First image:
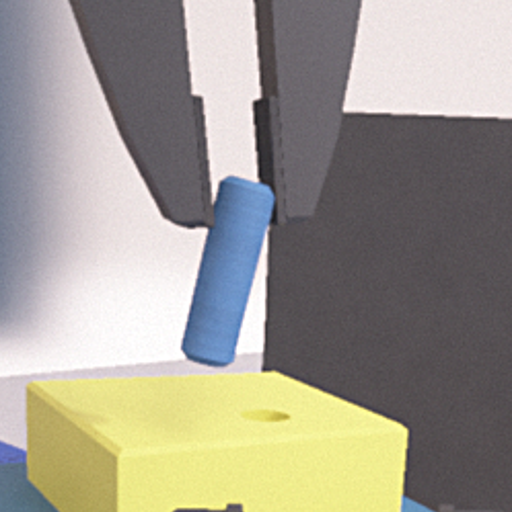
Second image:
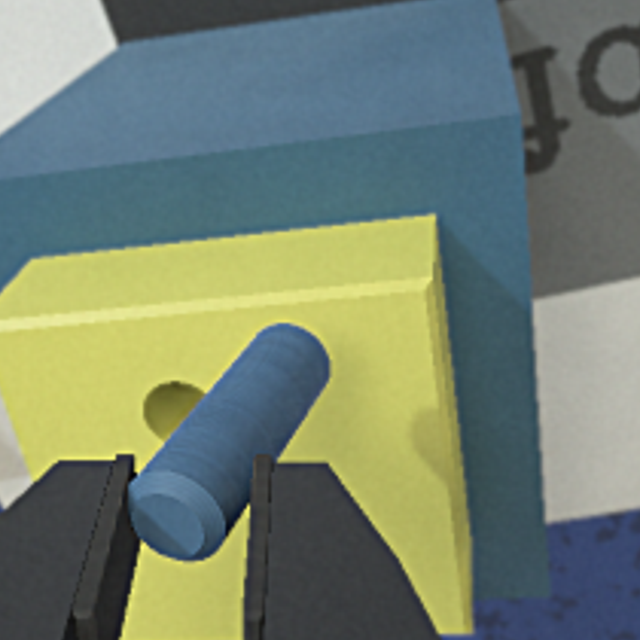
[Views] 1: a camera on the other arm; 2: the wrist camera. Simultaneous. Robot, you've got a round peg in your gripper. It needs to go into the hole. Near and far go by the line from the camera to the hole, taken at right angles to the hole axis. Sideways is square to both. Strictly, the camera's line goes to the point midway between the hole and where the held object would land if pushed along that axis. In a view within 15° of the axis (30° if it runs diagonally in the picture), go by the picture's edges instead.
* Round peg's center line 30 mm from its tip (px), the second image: (193, 492)
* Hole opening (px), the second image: (180, 414)
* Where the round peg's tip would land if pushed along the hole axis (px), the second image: (309, 300)
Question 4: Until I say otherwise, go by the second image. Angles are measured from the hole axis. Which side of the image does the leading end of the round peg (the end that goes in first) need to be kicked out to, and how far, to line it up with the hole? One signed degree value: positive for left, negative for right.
11.2°
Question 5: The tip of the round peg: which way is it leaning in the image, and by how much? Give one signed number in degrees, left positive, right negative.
-11.2°
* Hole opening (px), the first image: (265, 415)
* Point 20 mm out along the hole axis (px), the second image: (145, 494)
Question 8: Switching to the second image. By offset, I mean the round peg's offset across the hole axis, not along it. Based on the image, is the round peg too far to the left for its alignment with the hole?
No
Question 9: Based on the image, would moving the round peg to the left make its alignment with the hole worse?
No
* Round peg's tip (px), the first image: (204, 362)
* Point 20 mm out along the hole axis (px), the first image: (269, 329)
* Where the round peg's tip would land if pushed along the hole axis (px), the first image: (202, 442)
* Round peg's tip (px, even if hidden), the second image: (294, 356)
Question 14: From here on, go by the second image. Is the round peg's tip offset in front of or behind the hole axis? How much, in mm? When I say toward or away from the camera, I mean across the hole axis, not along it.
In front, 25.3 mm
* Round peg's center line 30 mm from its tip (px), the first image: (241, 211)
